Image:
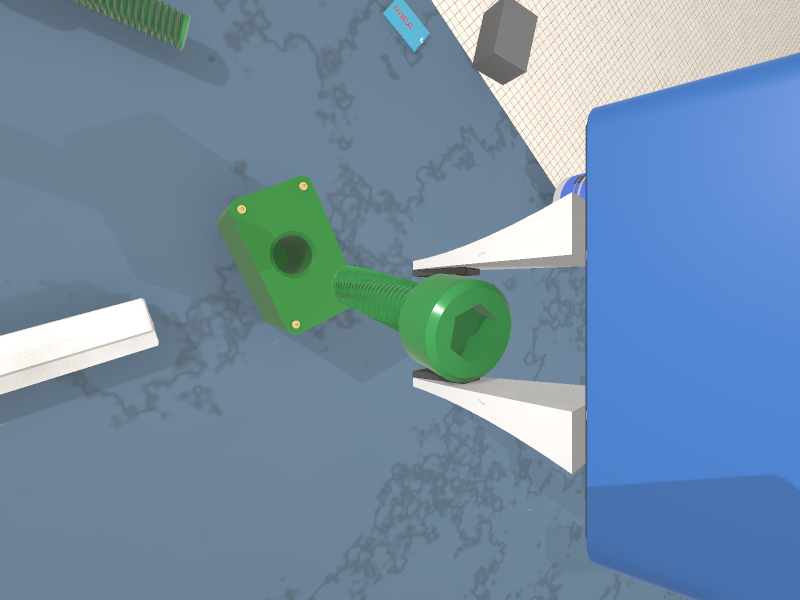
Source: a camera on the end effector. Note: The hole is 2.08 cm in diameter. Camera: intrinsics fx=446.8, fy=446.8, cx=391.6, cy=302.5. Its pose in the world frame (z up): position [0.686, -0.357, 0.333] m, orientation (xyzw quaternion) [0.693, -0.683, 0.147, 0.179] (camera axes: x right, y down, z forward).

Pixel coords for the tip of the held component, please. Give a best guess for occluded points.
(350, 284)

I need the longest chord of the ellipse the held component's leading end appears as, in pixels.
38 px

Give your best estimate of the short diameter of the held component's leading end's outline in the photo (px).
35 px

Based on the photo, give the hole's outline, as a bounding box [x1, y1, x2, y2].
[273, 234, 313, 274]

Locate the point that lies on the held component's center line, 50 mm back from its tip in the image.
(398, 303)

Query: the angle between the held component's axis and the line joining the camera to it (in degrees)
23°

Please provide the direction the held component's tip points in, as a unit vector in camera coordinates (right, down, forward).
[-0.45, -0.18, 0.87]

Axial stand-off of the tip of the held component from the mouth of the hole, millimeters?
Can't tell exactly from nearly end-on: roughly 19 to 44 mm. A look from the side would settle it.

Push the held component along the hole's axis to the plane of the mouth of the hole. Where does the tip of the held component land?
(329, 283)

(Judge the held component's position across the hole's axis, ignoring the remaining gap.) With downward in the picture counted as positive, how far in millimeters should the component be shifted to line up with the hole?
-17 mm

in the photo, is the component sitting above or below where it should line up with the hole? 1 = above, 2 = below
2

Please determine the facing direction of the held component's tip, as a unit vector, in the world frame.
[0.13, 0.01, -0.99]

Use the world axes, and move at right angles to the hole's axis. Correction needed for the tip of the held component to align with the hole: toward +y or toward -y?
+y

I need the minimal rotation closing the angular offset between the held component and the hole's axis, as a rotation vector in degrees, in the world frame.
[-1, 8, 0]

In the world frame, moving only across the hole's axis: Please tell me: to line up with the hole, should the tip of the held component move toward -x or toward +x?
+x

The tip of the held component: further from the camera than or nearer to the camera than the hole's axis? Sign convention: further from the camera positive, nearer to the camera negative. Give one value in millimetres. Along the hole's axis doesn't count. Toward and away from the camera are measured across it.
+18

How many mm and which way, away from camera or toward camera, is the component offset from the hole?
18 mm away from the camera.
